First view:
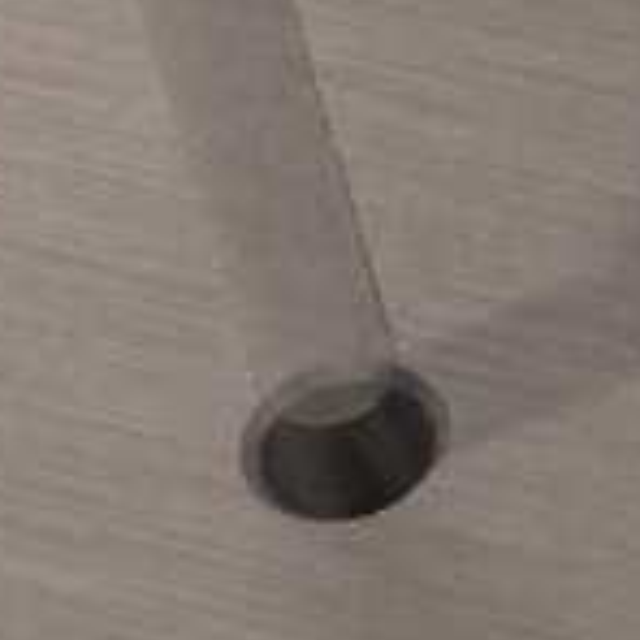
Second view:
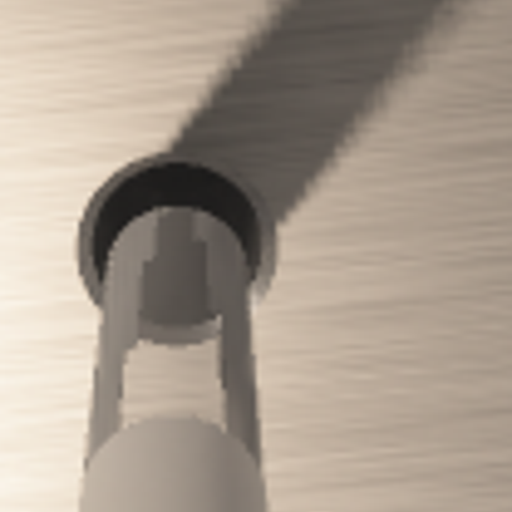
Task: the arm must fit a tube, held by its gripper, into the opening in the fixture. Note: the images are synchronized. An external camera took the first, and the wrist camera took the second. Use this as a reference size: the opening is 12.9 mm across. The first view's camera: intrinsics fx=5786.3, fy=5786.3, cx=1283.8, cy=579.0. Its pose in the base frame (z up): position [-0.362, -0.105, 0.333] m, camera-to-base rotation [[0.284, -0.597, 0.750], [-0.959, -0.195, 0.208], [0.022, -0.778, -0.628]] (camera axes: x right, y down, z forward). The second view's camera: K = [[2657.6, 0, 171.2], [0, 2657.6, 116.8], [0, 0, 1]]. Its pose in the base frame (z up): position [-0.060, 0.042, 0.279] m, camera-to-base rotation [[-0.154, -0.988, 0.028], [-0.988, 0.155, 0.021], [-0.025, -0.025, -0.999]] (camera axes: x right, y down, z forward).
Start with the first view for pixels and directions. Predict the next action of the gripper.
It's lined up and straight, so slide it straight in.
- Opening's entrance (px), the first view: (344, 440)
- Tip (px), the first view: (327, 374)
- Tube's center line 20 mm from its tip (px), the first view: (269, 186)
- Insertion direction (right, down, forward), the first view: [0.06, 0.61, 0.79]
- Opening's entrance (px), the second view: (177, 249)
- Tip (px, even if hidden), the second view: (176, 271)
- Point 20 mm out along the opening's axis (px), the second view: (177, 329)
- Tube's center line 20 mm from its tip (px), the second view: (175, 357)
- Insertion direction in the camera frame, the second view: [0.00, -0.22, 0.98]
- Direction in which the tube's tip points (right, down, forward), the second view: [0.01, -0.22, 0.98]
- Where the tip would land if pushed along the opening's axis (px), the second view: (176, 245)
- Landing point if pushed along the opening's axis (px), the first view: (346, 437)
